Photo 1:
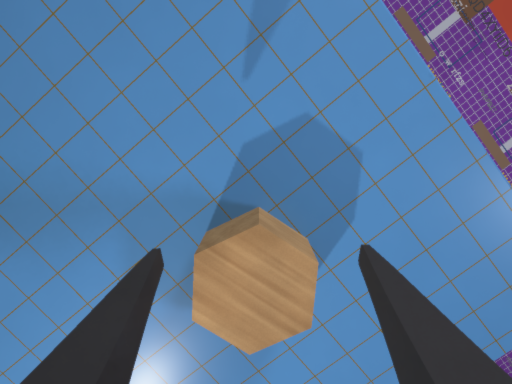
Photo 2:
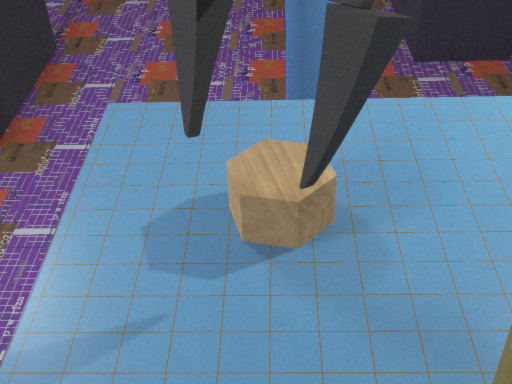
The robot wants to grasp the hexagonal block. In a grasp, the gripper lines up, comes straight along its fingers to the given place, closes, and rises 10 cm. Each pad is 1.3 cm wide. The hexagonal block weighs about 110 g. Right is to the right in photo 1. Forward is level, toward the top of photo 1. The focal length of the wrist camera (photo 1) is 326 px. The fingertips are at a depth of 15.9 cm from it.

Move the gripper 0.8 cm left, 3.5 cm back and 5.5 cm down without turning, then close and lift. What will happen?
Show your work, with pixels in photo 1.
Open fingertips: (176, 274) and (319, 272)
Their height above the table: 1.0 cm
Way in: clear.
The fingers overlap it by 3.6 cm from their tips.
Width at the pads: 7.1 cm
Once gripped, the pads press on it head-on.
Weight: about 110 g
Center of mass: (254, 276)
The pads can hold that.
Answer: It's held firmly, and lifts cleanly.
